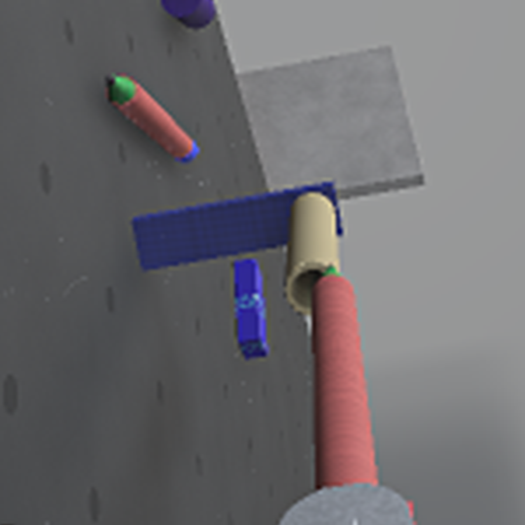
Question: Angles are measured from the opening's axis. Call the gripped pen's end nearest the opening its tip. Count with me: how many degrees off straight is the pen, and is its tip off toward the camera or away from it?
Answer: 2 degrees, toward the camera.
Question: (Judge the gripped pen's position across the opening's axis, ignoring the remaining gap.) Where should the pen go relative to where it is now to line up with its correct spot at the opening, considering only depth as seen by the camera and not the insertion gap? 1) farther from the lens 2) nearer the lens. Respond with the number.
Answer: 1
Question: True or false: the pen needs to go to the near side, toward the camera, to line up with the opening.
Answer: False
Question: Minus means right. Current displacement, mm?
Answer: -5 mm
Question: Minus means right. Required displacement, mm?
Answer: 5 mm
